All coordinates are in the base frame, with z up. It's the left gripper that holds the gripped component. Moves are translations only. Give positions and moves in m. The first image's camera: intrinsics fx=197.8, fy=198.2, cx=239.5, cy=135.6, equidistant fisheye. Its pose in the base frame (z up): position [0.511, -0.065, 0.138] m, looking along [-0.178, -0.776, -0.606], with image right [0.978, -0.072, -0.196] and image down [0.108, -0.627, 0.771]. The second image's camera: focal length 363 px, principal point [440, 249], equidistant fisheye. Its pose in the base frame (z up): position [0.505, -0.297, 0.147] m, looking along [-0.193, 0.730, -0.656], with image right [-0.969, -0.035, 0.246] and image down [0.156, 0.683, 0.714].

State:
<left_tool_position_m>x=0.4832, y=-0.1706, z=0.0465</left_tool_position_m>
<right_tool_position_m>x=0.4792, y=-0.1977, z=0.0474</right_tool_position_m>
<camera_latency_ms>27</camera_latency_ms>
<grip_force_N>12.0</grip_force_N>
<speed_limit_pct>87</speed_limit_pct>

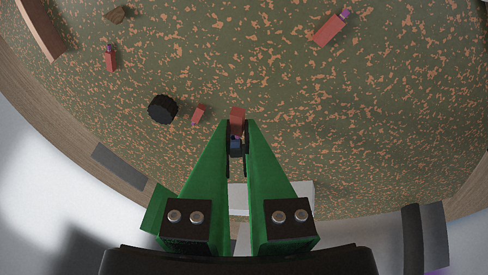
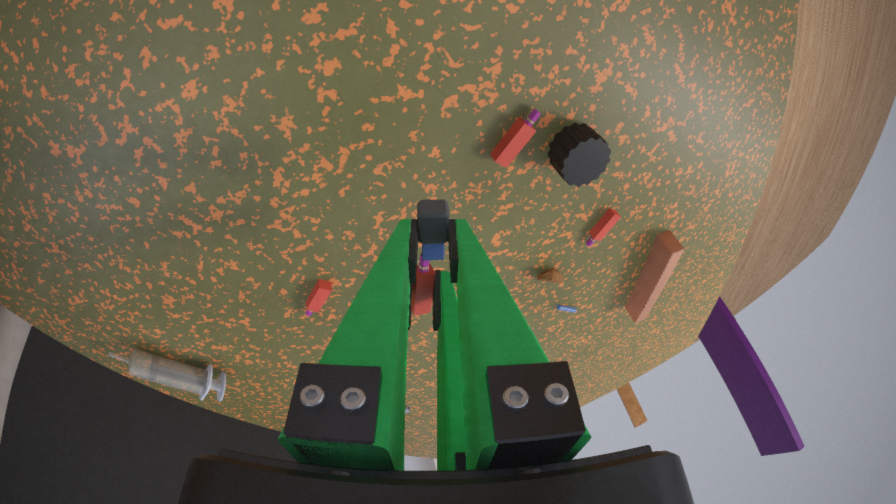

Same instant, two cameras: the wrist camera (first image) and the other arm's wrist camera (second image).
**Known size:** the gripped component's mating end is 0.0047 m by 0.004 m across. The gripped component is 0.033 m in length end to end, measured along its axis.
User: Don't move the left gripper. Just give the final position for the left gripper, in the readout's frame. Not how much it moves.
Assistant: x=0.4832, y=-0.1706, z=0.0465
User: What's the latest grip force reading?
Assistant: 12.0 N
